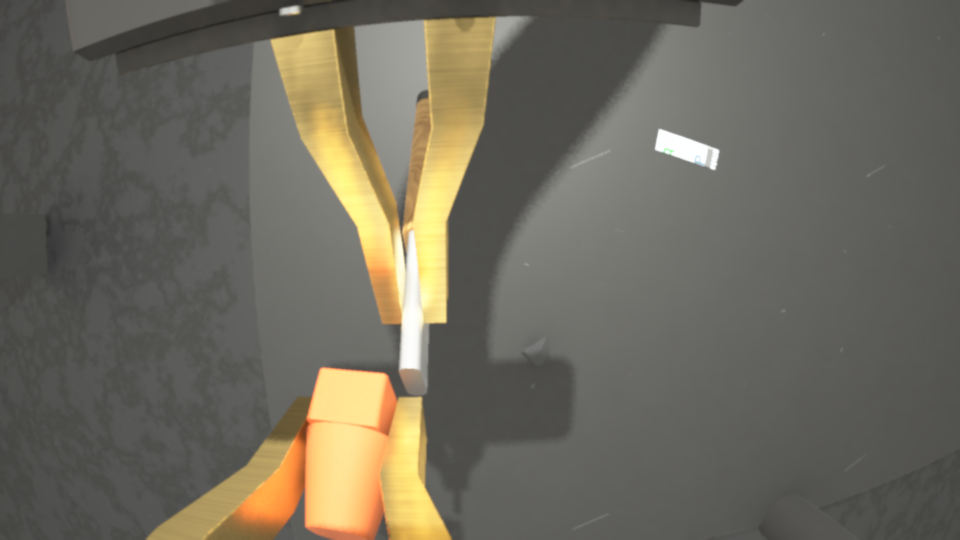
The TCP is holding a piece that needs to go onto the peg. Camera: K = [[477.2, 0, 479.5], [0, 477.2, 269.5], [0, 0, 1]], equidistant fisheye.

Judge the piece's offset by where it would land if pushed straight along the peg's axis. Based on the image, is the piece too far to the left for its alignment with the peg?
Yes
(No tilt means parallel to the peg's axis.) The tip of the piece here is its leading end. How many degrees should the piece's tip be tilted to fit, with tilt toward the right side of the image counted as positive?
-7°
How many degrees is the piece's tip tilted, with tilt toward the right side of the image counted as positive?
7°
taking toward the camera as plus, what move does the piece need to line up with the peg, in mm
+2.4 mm
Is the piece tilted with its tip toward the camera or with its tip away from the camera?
It's tilted 3° with its tip away from the camera.
